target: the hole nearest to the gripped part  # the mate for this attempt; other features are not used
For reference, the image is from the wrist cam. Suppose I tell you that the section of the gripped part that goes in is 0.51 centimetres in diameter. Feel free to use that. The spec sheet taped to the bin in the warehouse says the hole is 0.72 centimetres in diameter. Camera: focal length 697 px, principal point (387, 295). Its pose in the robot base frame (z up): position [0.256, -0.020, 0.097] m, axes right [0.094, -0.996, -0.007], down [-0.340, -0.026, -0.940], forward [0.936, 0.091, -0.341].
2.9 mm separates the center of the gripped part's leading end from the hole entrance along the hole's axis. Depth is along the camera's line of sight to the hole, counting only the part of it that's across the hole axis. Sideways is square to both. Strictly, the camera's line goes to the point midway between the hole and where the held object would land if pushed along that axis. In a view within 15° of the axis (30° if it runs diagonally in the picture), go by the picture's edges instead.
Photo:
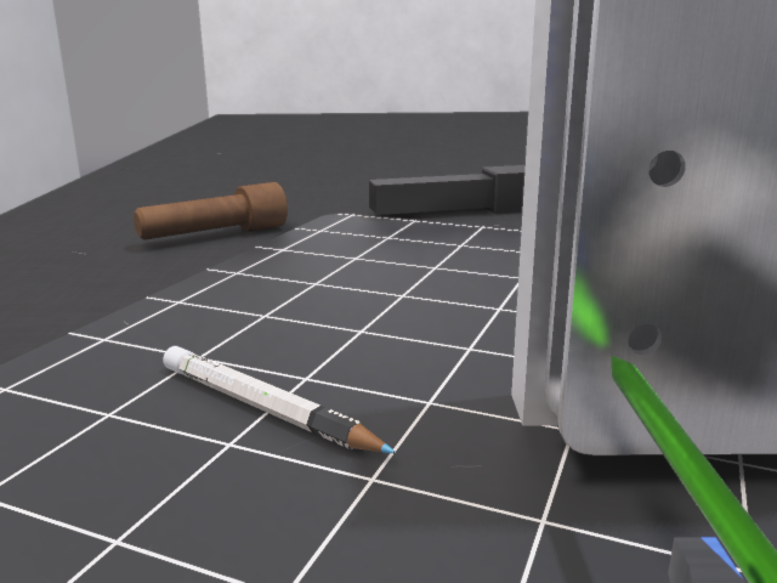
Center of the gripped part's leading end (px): (612, 357)
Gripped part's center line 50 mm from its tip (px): (718, 504)
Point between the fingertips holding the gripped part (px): (752, 550)
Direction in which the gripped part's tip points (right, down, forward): [0.00, -0.34, 0.94]
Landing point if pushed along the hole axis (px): (608, 351)
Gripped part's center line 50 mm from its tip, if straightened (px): (718, 504)

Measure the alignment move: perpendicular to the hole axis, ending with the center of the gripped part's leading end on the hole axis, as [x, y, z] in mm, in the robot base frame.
[0.7, -7.4, 2.8]

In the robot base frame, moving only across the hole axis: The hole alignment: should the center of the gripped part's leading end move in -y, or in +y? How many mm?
-y, 7 mm

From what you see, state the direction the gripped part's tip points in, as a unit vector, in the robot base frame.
[1.00, 0.09, 0.00]

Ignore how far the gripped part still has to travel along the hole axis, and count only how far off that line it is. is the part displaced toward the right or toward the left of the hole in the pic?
toward the left

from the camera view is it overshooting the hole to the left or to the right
to the left

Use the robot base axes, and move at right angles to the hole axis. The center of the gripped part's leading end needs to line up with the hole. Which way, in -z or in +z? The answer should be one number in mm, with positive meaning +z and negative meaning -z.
3
